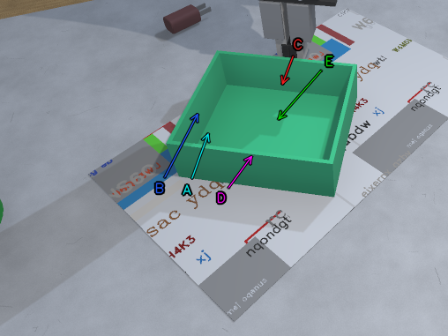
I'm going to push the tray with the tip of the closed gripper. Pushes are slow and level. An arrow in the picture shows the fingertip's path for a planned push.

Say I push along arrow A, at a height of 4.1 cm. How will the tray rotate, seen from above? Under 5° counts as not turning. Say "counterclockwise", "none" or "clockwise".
clockwise
